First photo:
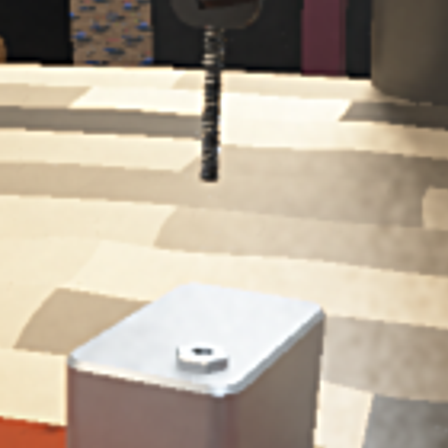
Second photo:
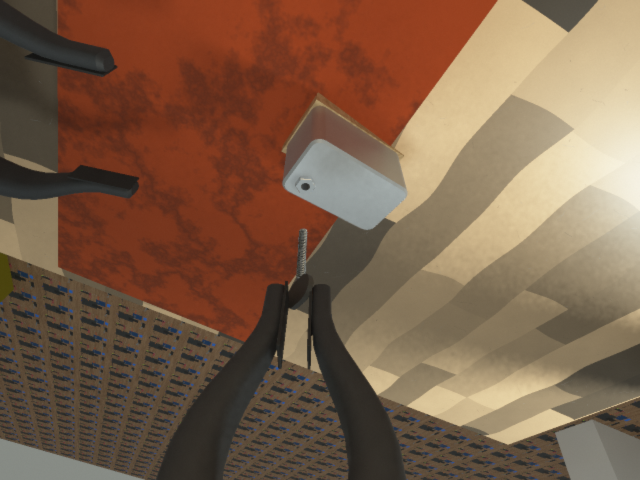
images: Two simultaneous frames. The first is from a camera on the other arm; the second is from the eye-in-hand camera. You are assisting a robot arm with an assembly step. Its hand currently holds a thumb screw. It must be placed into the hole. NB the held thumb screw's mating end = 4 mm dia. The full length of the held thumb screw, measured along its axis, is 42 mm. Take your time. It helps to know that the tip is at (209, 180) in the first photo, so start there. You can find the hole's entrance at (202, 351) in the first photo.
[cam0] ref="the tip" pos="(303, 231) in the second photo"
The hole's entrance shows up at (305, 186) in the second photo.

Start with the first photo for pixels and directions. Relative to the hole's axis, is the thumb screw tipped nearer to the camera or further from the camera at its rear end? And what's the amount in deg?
0 degrees

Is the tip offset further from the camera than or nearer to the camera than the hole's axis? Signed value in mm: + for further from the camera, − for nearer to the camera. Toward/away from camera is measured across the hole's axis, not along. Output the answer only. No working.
0.1
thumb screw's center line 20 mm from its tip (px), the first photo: (213, 77)
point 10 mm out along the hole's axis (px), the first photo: (204, 303)
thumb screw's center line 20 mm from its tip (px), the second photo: (301, 262)
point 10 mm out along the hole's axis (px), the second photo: (304, 198)
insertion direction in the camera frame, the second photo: [0.01, -0.72, 0.69]
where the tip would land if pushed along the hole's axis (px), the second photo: (305, 186)
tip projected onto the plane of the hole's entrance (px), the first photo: (201, 351)
